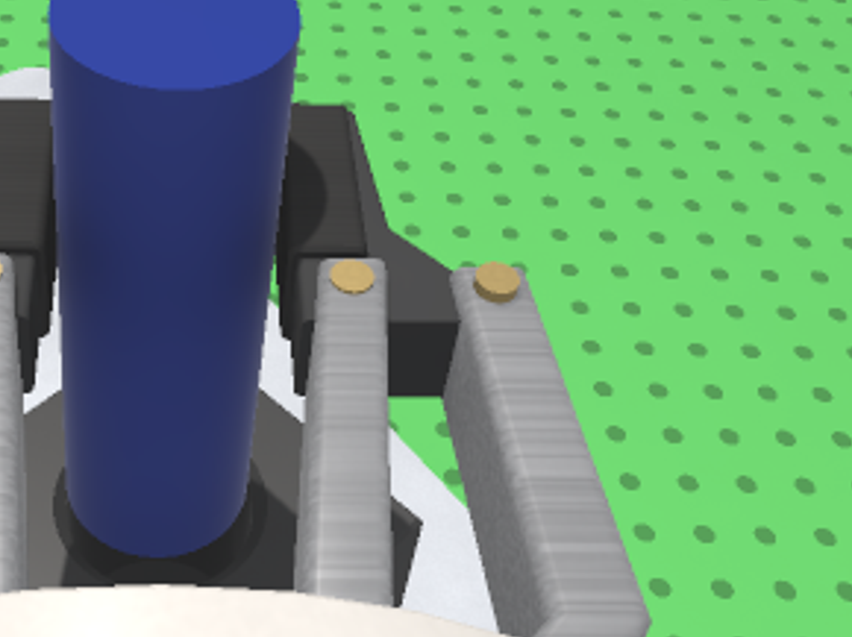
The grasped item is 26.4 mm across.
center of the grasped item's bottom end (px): (156, 477)
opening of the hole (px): (160, 500)
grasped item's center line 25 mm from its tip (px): (161, 366)
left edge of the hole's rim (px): (66, 498)
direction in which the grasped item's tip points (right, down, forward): [-0.04, 0.74, 0.67]
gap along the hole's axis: 4.2 mm
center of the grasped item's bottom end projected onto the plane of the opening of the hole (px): (156, 494)
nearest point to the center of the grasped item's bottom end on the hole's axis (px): (160, 483)

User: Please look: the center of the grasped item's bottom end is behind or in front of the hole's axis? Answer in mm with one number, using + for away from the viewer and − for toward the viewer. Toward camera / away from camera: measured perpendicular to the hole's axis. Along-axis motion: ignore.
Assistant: 1.0

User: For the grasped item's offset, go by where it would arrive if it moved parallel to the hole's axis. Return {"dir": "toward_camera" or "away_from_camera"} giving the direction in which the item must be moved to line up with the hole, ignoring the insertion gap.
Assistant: {"dir": "toward_camera"}

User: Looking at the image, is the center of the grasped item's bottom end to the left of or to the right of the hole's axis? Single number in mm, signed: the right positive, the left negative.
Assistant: -0.6

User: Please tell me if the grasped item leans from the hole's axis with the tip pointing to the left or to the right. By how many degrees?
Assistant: 1° left
